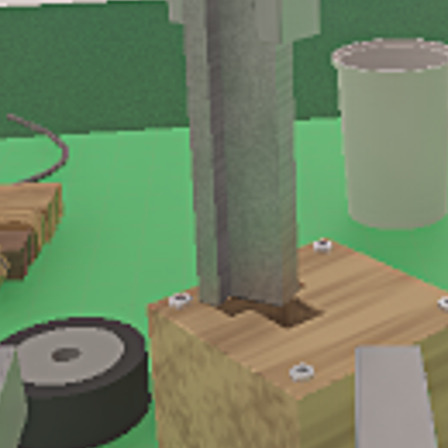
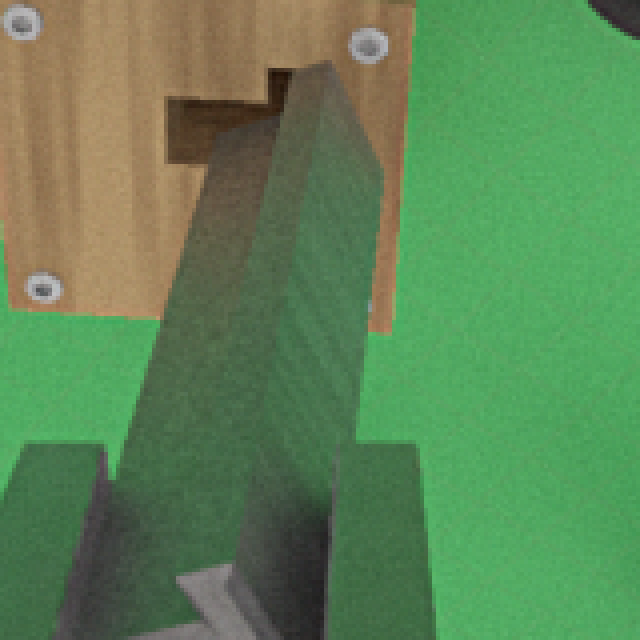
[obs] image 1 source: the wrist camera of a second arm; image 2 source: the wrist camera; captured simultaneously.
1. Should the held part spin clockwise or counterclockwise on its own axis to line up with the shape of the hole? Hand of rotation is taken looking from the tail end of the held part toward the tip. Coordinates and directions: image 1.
Clockwise
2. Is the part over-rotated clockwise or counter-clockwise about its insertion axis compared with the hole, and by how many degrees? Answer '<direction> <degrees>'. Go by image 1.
counter-clockwise 25
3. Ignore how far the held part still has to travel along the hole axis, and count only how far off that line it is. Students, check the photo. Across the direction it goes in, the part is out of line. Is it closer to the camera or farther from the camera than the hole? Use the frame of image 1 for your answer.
Farther
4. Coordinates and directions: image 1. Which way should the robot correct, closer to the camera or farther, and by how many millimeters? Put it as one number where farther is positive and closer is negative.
-4.3 mm
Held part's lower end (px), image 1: [255, 295]
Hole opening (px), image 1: [276, 304]
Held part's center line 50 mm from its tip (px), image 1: [246, 83]
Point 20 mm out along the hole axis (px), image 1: [272, 220]
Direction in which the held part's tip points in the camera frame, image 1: [0.01, 0.96, 0.29]
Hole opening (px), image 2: [246, 137]
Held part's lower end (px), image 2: [294, 133]
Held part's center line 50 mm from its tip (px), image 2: [237, 396]
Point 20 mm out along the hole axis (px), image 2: [226, 227]
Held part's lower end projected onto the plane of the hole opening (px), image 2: [294, 131]
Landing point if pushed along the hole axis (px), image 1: [255, 297]
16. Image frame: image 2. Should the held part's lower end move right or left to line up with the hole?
Left
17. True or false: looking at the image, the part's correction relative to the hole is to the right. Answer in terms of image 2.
False
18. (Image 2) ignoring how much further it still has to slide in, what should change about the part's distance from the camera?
make it farther
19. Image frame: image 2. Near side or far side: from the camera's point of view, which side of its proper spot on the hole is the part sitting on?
Near side
